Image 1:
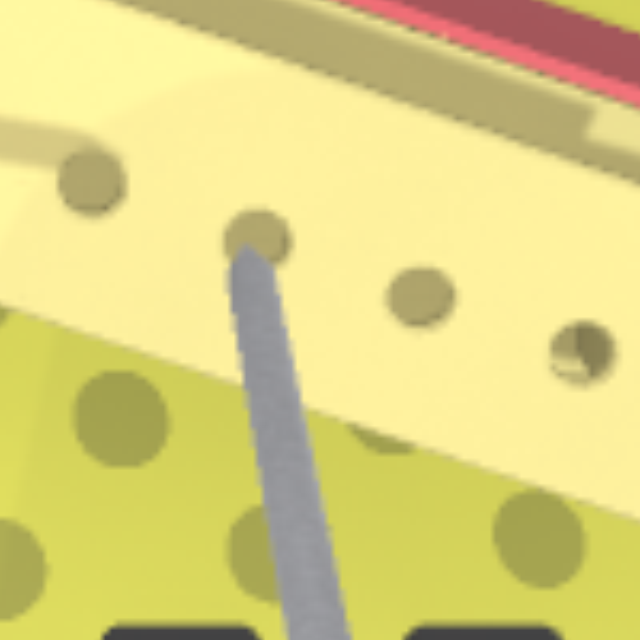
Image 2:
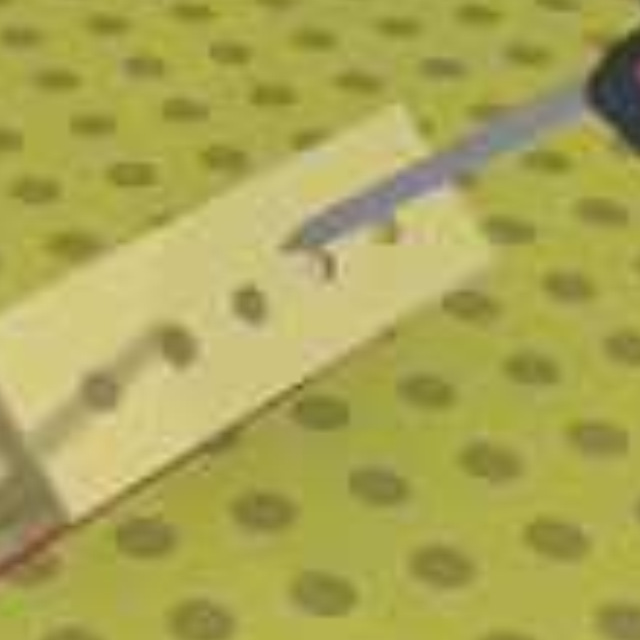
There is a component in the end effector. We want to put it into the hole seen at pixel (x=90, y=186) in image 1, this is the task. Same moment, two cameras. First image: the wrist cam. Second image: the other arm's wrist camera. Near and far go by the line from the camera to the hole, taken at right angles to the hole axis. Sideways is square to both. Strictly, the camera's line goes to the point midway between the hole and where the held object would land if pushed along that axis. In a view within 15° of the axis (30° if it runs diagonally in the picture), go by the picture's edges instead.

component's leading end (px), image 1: (245, 247)
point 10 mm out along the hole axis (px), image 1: (95, 235)
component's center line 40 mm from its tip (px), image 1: (303, 555)
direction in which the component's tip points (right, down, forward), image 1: [0.00, -0.32, 0.95]
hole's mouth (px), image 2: (179, 346)
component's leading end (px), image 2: (278, 252)
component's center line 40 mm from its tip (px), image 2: (542, 113)
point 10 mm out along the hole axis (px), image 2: (228, 314)
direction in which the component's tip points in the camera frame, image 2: [-0.49, 0.26, 0.83]
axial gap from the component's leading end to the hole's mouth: 11.8 mm
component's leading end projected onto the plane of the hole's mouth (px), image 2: (219, 291)
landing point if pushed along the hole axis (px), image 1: (231, 189)
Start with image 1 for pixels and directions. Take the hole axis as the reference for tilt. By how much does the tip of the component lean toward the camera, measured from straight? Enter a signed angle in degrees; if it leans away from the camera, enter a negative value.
4°
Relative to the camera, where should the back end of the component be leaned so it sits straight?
Toward the camera
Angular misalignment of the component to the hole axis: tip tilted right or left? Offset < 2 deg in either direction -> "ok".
ok
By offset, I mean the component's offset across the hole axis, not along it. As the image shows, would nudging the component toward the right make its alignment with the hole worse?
Yes
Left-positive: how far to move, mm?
9.8 mm
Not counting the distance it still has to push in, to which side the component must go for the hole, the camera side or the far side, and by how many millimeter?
To the camera side, 1.9 mm.
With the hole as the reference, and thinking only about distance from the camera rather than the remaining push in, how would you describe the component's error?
Further from the camera than the target
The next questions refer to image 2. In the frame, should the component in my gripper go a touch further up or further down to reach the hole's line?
down
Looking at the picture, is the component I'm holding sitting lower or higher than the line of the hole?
higher
